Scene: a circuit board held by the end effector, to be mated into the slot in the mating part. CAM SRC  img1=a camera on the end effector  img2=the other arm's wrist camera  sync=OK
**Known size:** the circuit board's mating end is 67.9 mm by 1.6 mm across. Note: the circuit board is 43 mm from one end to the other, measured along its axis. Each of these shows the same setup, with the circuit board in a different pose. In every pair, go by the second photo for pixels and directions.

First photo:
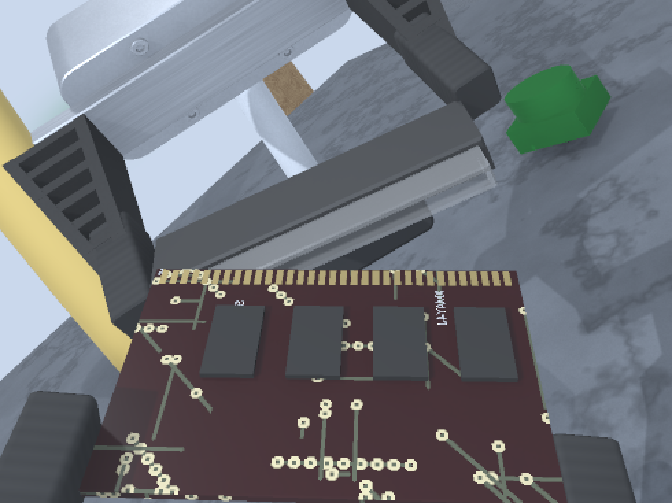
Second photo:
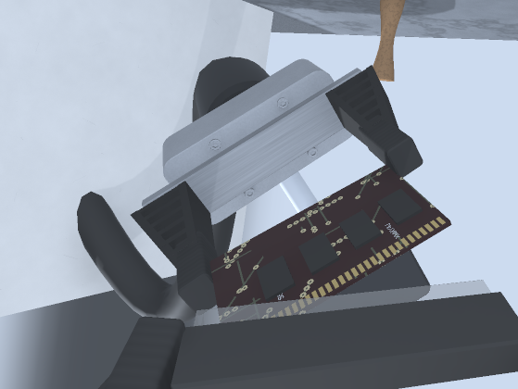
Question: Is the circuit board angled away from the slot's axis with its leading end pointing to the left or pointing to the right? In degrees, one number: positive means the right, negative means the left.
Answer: 12

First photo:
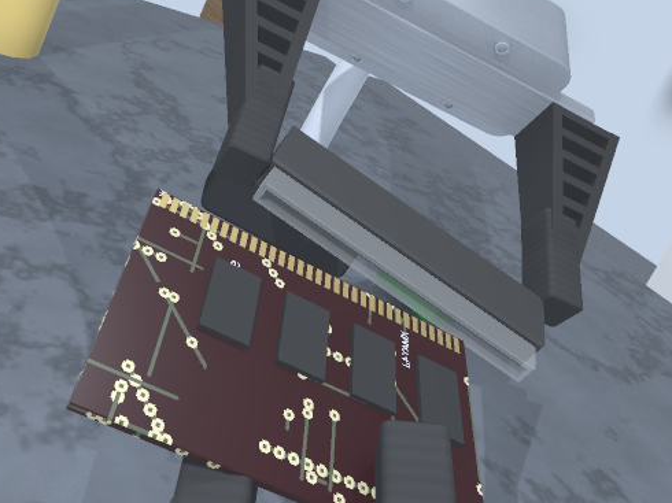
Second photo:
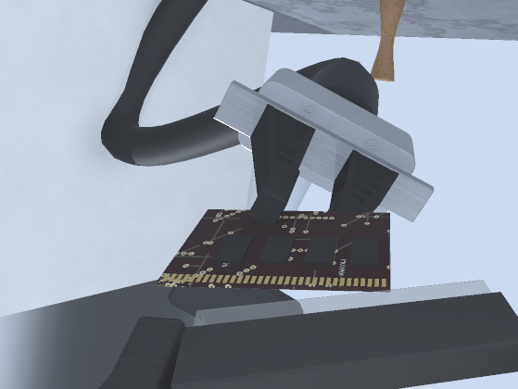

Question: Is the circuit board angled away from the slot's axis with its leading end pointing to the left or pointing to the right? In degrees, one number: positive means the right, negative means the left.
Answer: -13

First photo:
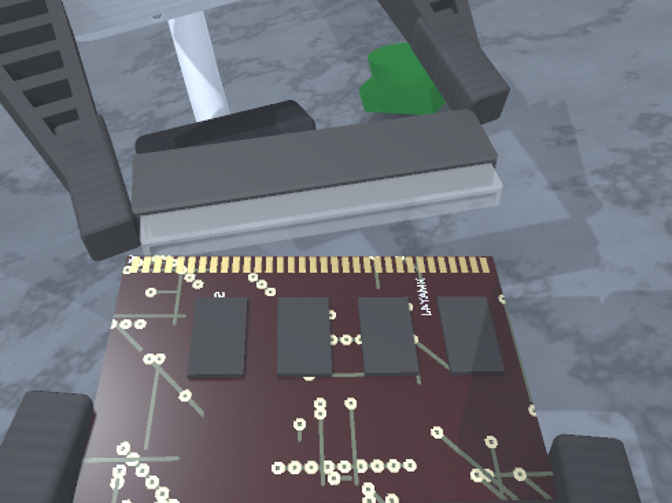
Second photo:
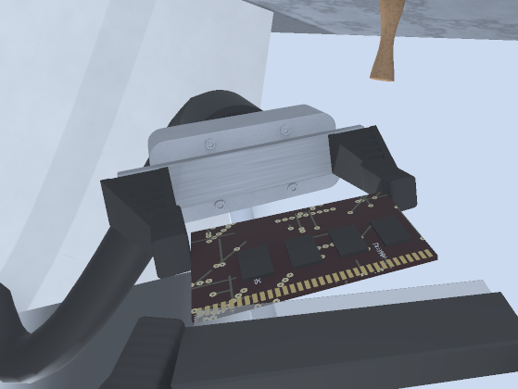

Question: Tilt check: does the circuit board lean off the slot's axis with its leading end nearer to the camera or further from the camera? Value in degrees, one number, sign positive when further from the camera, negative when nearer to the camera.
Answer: 1

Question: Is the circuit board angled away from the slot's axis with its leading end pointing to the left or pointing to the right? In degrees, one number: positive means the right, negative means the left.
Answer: 9

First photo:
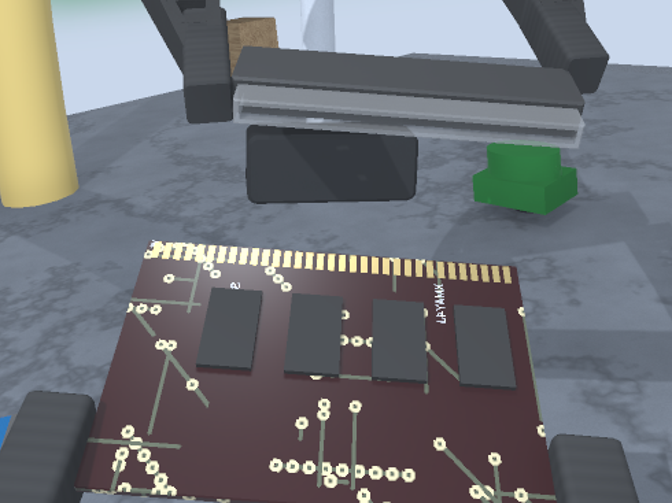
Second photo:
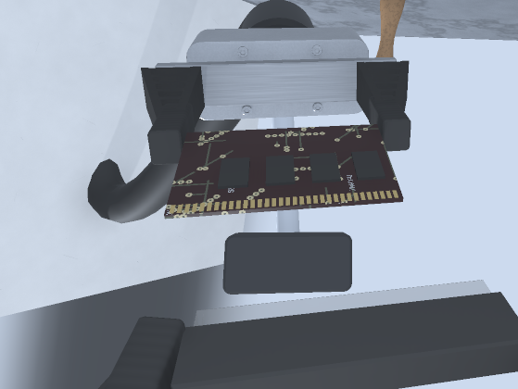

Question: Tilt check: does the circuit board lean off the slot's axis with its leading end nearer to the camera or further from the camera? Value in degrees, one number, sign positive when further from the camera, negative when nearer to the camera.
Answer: 12

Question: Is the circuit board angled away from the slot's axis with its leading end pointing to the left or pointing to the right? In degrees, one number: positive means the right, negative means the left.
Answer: -2
